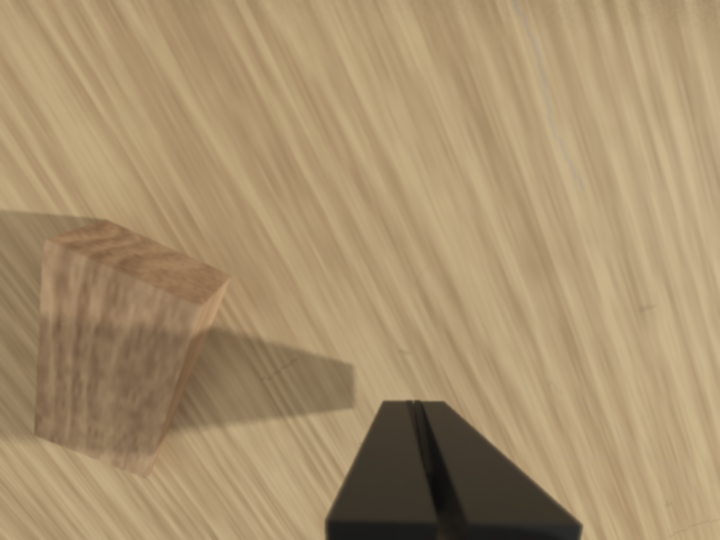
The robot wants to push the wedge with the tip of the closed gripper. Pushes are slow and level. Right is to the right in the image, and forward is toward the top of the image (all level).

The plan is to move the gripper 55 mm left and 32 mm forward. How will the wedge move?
It slides, and turns counterclockwise by about 25° (seen from above).

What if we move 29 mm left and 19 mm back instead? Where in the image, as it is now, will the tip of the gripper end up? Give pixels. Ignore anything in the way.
(295, 483)
